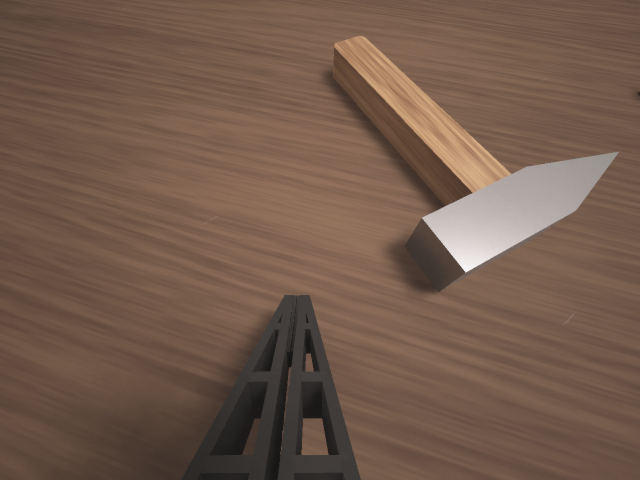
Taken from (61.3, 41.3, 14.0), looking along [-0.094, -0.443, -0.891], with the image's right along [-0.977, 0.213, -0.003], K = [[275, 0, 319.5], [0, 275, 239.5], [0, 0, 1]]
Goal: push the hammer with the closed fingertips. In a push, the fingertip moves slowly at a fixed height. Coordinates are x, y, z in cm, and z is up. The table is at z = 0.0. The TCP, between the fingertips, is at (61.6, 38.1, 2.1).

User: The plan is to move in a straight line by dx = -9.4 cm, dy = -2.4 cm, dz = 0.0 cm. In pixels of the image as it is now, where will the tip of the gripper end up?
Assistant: (471, 216)

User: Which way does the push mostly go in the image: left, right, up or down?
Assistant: right

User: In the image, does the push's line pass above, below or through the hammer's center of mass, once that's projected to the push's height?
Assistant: Through it

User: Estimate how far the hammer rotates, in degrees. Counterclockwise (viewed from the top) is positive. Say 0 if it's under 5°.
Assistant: 0

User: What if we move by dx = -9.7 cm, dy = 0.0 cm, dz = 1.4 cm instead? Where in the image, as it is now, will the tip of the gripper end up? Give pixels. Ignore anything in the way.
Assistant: (519, 245)
